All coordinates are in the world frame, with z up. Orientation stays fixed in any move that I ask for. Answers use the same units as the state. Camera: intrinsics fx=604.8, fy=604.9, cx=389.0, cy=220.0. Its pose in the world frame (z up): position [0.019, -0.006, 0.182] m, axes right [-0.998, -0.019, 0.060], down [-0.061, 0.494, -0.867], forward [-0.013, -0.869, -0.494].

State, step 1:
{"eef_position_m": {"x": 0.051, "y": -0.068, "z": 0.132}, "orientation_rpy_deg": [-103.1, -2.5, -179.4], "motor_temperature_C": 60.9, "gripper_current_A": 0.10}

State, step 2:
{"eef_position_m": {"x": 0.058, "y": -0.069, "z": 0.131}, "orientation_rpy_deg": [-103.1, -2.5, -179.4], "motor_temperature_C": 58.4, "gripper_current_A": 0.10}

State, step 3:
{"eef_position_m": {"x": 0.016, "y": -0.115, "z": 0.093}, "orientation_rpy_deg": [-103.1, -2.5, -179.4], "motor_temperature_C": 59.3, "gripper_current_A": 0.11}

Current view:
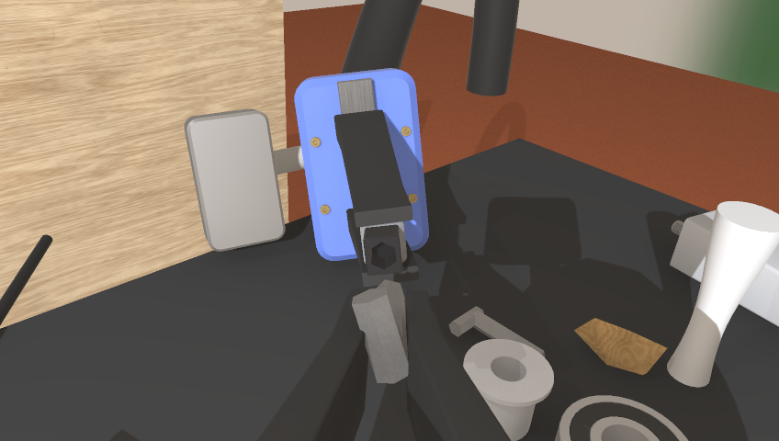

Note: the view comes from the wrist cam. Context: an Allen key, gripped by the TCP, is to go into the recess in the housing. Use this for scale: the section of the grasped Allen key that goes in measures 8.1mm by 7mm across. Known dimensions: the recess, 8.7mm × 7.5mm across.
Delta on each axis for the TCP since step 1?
{"x": -0.035, "y": -0.047, "z": -0.039}
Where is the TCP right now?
{"x": 0.016, "y": -0.115, "z": 0.093}
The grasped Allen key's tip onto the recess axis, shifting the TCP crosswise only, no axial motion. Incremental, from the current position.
{"x": 0.002, "y": -0.001, "z": 0.002}
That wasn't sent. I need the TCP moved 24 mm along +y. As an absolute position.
{"x": 0.016, "y": -0.091, "z": 0.093}
